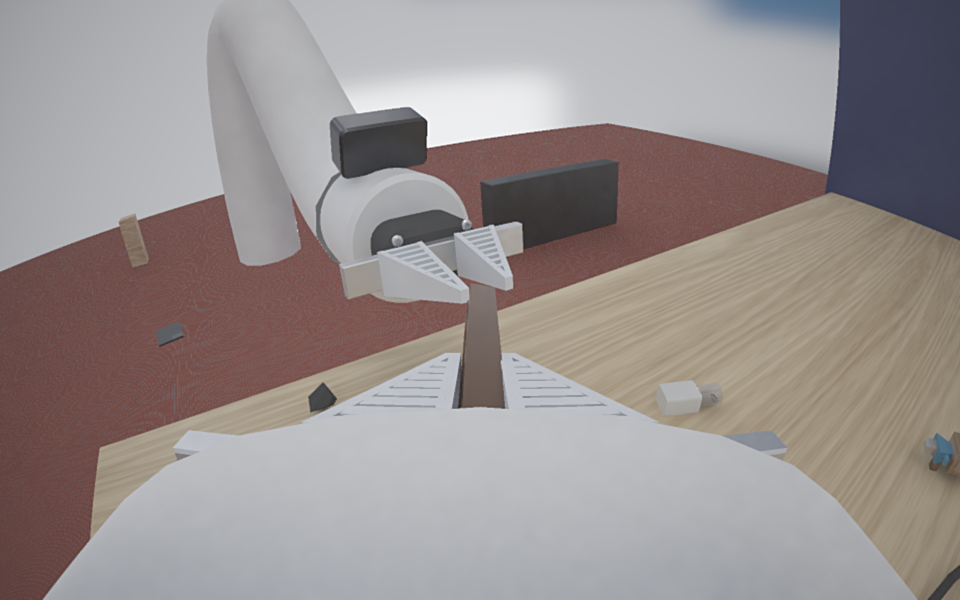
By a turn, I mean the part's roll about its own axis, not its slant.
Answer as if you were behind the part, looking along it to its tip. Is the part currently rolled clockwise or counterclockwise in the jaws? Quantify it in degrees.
11 degrees clockwise

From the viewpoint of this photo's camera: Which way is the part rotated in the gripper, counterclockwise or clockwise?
clockwise

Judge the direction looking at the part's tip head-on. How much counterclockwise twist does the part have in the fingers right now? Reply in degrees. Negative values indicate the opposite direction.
11

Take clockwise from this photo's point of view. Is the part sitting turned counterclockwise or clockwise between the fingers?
clockwise
